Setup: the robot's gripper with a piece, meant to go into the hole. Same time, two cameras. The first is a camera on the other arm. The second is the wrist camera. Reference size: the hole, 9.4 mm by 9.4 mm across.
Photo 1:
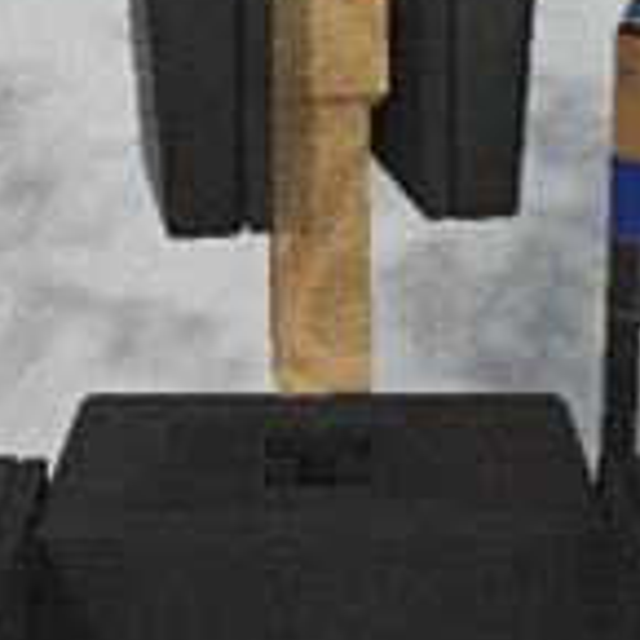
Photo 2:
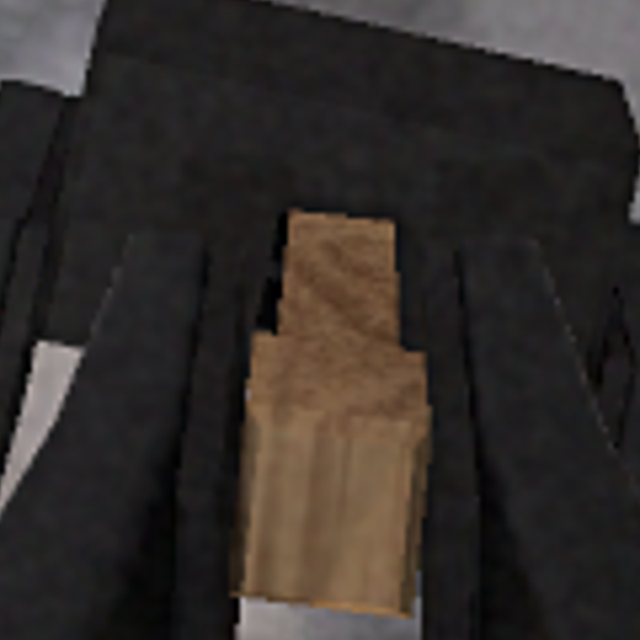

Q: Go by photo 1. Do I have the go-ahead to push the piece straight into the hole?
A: No. Tilt the piece's tail end 3.3° to the near side, pivoting on its leading end. Turn it 6.4° clockwise, as seen from its tail end. Move the piece 3.8 mm to the near side. Then guide it straight in.
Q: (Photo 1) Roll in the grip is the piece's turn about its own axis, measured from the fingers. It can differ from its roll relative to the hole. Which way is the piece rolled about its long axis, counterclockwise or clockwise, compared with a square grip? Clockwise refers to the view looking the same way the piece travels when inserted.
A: Clockwise
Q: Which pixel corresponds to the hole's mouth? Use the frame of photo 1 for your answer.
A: (317, 460)
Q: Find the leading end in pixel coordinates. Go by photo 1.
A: (321, 379)
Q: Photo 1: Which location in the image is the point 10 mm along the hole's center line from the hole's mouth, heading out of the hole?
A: (317, 340)
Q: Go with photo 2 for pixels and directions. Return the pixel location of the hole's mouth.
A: (323, 282)
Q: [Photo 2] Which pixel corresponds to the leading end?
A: (336, 268)
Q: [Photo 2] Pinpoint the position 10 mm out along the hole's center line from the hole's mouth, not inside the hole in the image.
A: (322, 347)
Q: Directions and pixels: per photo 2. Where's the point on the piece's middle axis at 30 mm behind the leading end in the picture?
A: (330, 470)
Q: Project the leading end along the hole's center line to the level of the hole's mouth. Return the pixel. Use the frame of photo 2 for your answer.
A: (337, 236)
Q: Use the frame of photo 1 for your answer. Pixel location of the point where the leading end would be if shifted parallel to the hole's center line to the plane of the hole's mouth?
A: (321, 440)
